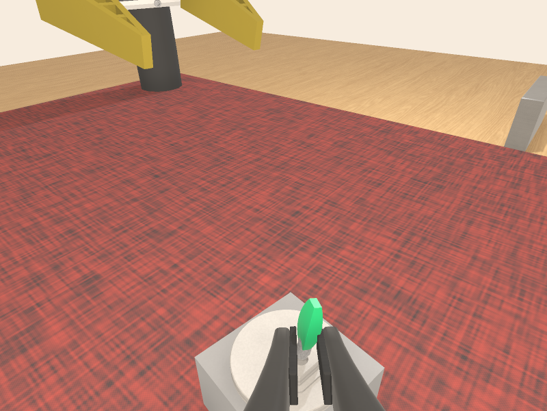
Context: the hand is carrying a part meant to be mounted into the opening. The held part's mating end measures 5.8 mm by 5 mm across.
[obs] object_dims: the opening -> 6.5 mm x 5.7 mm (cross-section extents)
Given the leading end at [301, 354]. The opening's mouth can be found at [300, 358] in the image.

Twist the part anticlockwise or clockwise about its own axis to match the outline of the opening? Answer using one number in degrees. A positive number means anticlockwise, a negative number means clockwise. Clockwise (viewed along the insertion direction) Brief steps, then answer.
Across its leading end, its midline runs from [294, 355] to [308, 354]
Matched to the opening, that would run from [295, 358] to [306, 351]
So it's rolled about 25° clockwise
Final answer: 25
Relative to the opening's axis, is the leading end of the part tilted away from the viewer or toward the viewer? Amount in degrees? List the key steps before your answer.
Leading end at [301, 354]
20 mm back along its center line: [312, 314]
If it were straight, that would be at [303, 319]
The difference has a component of 6.5 px away from the viewer
At about 2.22 px/mm, that's 6.5 / 2.22 = 2.9 mm
Its tail end leans asin(2.9 / 20) = 8° that way, so its leading end points toward the viewer
Final answer: 8° toward
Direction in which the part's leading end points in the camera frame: [-0.17, 0.89, 0.42]
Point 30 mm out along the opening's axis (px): [303, 304]
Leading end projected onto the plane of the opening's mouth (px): [301, 358]
